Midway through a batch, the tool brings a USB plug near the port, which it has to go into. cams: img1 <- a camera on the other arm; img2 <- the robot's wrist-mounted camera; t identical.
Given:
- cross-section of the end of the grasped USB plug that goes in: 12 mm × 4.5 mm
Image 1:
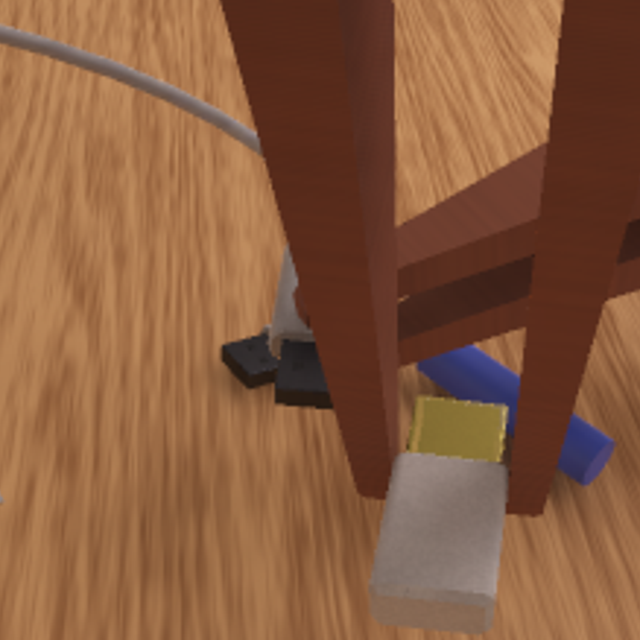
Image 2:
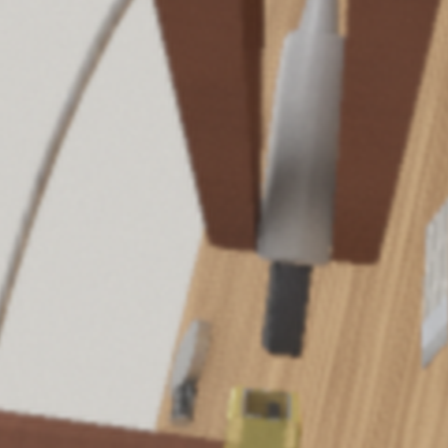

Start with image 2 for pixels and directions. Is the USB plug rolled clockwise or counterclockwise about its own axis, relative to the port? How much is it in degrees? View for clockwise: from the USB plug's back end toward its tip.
5° counterclockwise
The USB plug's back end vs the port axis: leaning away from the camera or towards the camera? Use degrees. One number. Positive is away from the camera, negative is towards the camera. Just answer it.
+6
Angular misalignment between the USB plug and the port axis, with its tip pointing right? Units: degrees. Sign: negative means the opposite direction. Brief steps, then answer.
Tip at (280, 351)
30 mm back along its center line: (307, 126)
If it were straight, that would be at (306, 125)
The difference has a component of 1.2 px right
At about 7.69 px/mm, that's 1.2 / 7.69 = 0.2 mm
Its back end leans asin(0.2 / 30) = 0° that way
Final answer: 0
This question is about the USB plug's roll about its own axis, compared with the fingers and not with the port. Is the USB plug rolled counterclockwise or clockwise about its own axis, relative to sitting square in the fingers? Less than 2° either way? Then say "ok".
Counterclockwise
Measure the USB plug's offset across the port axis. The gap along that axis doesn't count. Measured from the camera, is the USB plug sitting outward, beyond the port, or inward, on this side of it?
Outward
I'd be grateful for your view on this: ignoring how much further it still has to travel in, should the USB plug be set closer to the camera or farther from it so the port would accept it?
closer
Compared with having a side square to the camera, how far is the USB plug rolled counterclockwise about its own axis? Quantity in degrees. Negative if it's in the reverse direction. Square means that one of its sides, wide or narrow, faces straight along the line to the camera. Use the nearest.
+6
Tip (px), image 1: (310, 400)
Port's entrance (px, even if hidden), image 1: (461, 414)
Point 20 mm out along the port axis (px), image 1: (474, 333)
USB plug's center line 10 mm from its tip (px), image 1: (315, 358)
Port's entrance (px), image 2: (266, 404)
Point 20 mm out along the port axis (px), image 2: (286, 229)
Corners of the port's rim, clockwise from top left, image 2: (246, 389), (286, 393), (287, 420), (243, 415)
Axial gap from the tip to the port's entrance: 0.8 mm
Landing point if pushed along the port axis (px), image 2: (279, 357)
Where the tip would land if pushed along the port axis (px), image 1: (309, 403)
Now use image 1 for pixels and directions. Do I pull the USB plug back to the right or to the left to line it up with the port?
right
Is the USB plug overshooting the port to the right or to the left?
left
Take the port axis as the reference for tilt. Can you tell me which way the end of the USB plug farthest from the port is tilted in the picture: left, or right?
Left
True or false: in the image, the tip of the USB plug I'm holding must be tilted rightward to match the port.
False
